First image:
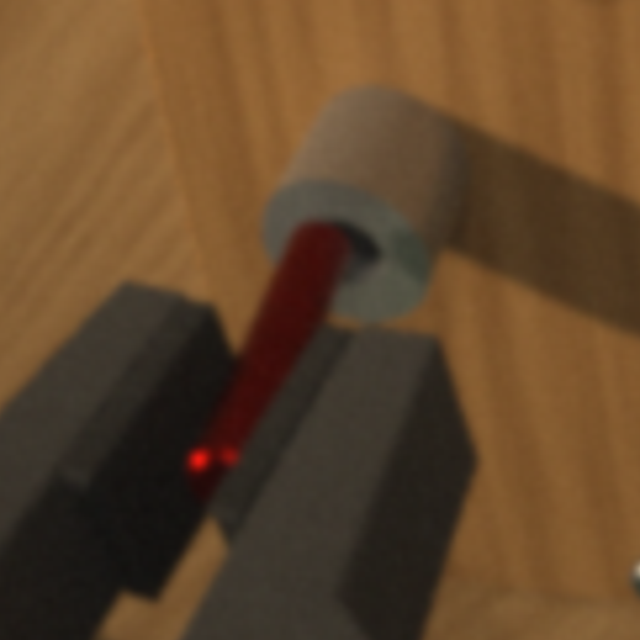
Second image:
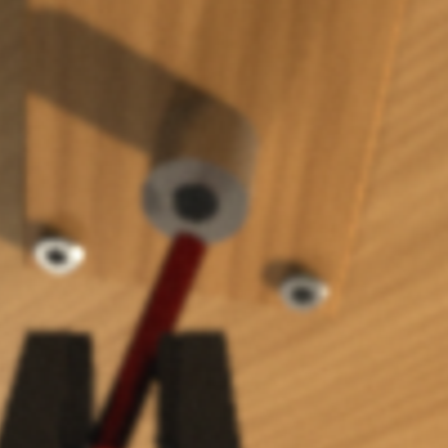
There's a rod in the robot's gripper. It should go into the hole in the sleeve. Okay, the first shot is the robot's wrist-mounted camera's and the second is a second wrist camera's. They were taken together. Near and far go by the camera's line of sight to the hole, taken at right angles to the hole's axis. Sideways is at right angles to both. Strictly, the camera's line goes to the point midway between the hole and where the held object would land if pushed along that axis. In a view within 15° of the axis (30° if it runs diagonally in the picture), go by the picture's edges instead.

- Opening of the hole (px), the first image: x=344, y=253
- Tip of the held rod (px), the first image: x=320, y=247
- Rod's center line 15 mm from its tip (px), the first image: x=280, y=346
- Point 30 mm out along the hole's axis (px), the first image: x=212, y=546
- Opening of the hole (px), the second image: x=194, y=203
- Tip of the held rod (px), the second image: x=190, y=241
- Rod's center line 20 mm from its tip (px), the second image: x=137, y=373
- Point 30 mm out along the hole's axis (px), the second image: x=158, y=378
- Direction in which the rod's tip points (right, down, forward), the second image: [0.30, -0.79, 0.54]
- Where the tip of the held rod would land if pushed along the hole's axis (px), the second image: x=194, y=223
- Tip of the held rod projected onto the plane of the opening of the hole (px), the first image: x=334, y=218
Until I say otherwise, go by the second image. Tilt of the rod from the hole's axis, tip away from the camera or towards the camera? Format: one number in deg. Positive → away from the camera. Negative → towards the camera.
-14
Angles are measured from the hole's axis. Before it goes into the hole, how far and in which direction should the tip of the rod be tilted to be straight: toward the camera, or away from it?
14° away from the camera
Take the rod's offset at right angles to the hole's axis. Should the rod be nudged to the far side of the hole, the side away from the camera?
No
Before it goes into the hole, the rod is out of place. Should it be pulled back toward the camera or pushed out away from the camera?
Pulled back
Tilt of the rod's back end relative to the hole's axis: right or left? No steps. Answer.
Left
